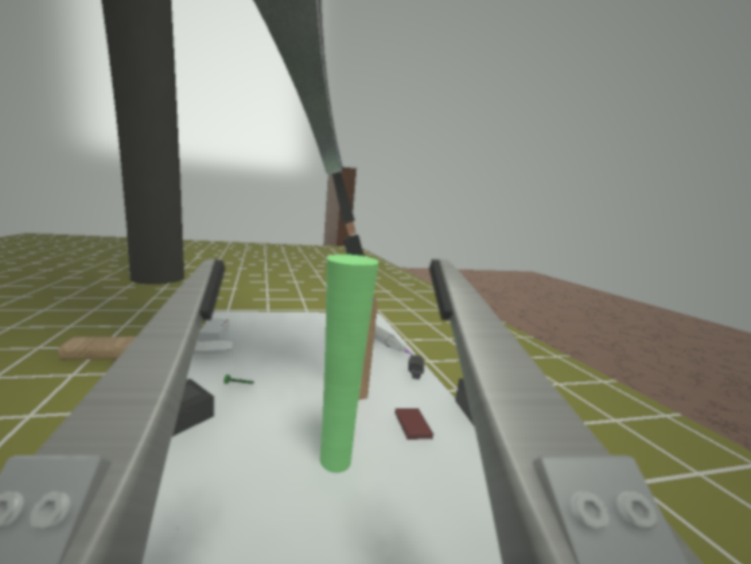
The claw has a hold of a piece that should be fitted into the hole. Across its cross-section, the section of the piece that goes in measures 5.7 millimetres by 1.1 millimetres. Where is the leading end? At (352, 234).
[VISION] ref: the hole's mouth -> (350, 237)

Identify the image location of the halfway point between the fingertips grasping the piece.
(335, 171)
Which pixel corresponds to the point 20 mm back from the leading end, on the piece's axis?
(344, 203)
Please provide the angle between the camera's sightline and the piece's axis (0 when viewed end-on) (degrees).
76
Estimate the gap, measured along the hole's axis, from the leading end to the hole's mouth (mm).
1.5
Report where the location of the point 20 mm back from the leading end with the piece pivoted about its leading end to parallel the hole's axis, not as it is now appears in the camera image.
(344, 203)
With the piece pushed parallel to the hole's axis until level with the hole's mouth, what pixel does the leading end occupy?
(352, 236)
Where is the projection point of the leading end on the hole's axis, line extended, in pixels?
(350, 234)
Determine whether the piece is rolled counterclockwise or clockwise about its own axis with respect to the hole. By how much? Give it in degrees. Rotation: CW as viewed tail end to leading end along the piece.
Hard to tell from this view: probably between 45° clockwise and 26° counterclockwise. A closer look or another angle would help.
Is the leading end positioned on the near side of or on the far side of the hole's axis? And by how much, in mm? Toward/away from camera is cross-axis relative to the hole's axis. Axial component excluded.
Can't tell exactly from this view: probably between 9.0 mm to the near side and 5.0 mm to the far side. I'd look again from closer, or from another side.
